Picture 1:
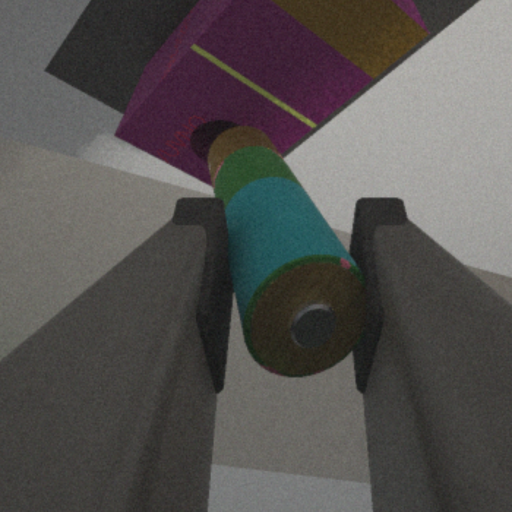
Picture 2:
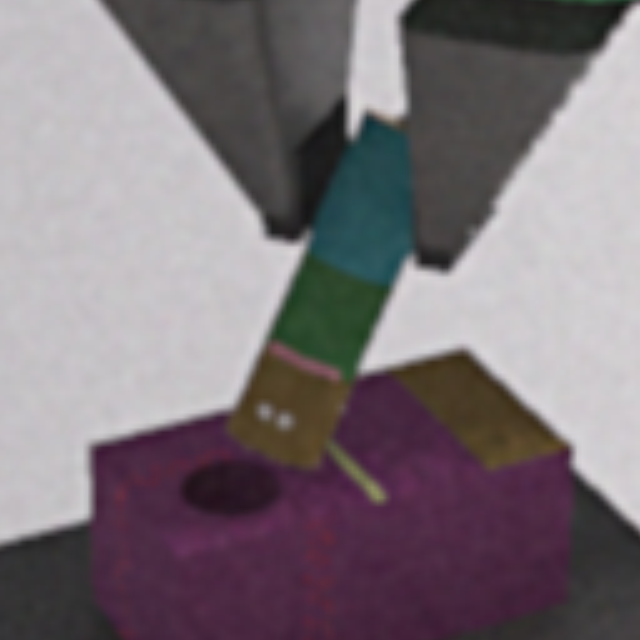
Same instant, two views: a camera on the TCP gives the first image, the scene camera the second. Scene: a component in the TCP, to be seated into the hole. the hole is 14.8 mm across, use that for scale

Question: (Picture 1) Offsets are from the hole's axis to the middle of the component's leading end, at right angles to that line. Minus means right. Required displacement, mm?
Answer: 4.6 mm
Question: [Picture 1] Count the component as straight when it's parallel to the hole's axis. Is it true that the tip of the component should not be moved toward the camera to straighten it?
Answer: No
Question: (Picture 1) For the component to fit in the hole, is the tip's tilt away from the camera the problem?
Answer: Yes
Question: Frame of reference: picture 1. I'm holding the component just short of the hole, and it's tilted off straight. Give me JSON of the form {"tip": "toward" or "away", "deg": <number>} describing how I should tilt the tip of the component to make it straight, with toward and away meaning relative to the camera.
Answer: {"tip": "toward", "deg": 29}
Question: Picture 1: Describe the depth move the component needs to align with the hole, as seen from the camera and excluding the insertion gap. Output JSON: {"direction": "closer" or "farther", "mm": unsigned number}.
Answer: {"direction": "farther", "mm": 3.5}
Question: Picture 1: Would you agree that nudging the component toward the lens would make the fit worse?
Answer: Yes
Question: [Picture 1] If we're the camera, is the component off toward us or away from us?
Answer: toward us
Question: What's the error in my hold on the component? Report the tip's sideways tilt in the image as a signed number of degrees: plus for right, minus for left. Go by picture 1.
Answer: -10°
